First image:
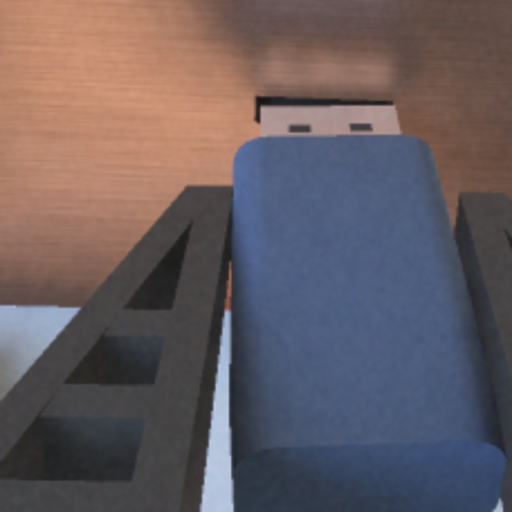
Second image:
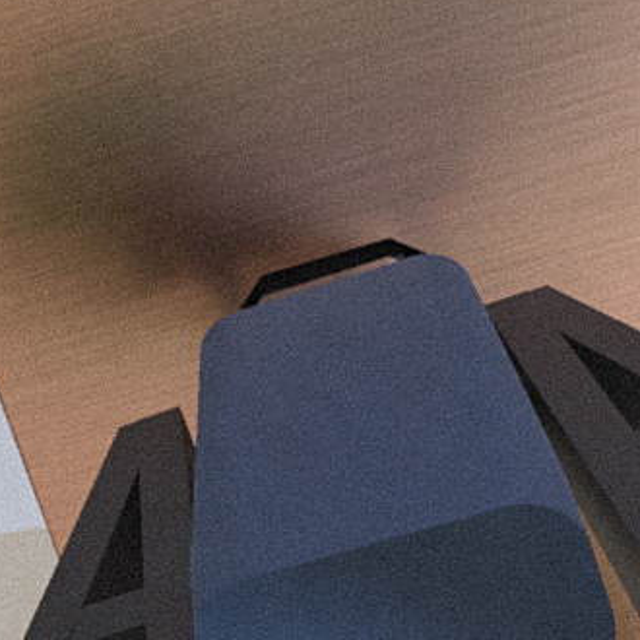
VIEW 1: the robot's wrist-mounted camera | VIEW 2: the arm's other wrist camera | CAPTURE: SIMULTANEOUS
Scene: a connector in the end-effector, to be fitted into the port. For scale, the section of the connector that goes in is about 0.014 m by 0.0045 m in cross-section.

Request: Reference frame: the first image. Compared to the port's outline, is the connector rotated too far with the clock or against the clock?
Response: against
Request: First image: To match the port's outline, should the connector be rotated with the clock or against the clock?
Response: with
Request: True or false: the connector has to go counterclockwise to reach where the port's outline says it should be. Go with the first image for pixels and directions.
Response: False.
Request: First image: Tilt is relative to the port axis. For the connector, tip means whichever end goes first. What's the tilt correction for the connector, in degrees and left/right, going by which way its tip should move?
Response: 1.9° right
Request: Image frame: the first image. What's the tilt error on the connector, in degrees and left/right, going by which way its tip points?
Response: 1.9° left
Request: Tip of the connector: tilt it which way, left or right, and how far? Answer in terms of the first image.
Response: 1.9° to the right
